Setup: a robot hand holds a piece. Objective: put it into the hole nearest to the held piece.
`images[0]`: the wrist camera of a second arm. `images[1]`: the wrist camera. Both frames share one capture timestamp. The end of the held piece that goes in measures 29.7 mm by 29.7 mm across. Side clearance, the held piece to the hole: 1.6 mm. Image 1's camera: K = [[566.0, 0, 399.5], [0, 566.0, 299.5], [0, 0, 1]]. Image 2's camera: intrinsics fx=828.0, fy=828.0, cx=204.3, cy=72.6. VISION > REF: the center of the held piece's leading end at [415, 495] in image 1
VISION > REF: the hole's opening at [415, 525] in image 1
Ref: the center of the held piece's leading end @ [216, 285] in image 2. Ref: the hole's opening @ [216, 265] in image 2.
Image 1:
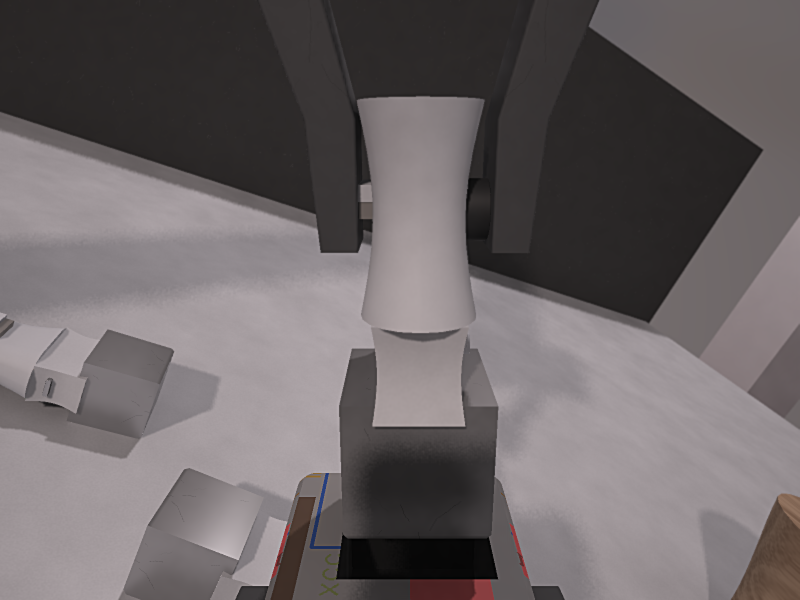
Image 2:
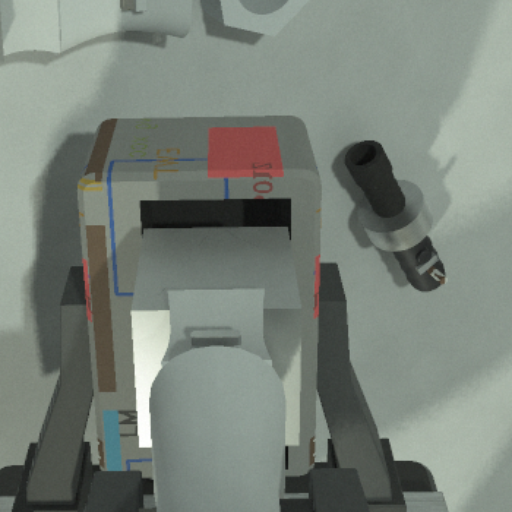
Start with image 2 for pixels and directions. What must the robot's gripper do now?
It's lined up and straight, so push it straight in.
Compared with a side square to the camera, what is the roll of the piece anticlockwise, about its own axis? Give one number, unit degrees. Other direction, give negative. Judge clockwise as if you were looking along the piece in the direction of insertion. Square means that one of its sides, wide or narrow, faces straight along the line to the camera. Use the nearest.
0.6
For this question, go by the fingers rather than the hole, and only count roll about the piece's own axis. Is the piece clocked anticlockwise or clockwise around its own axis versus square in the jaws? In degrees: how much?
0.0 deg
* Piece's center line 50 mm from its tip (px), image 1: [417, 281]
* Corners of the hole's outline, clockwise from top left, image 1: [349, 483], [477, 483], [498, 579], [336, 579]
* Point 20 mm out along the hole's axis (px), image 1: [415, 448]
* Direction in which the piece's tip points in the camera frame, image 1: [0.00, 0.96, 0.28]
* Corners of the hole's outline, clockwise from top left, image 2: [139, 200], [291, 198], [289, 326], [146, 328]
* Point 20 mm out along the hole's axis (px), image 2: [217, 319]
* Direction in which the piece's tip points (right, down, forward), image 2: [0.01, -0.33, 0.95]
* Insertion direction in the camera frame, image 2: [0.01, -0.33, 0.95]
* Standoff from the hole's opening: 8 mm
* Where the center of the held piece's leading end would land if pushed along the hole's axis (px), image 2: [216, 265]
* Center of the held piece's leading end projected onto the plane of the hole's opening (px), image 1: [415, 525]
